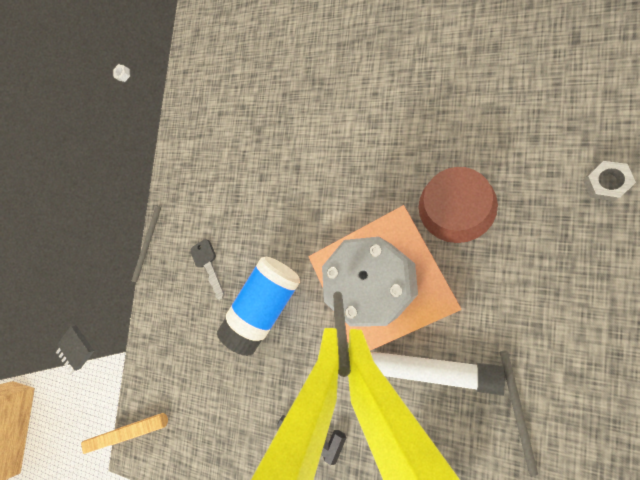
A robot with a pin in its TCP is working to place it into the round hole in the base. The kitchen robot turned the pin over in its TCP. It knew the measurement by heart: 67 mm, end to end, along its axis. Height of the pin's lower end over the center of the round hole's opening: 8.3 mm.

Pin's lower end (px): (337, 295)
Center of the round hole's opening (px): (362, 275)
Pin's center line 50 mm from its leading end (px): (341, 345)
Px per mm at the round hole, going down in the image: 1.9
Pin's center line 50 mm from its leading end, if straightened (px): (302, 300)
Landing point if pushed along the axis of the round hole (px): (342, 294)

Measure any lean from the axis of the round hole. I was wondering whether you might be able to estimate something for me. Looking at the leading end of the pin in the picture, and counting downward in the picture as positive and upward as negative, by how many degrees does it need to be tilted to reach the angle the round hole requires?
+20°

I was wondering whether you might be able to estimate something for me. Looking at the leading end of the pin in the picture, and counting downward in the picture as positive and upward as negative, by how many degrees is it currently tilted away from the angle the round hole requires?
-20°

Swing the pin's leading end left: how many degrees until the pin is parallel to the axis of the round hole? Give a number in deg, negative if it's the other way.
-17

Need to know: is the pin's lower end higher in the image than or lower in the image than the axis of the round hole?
Lower

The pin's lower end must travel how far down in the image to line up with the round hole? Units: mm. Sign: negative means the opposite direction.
-10.5
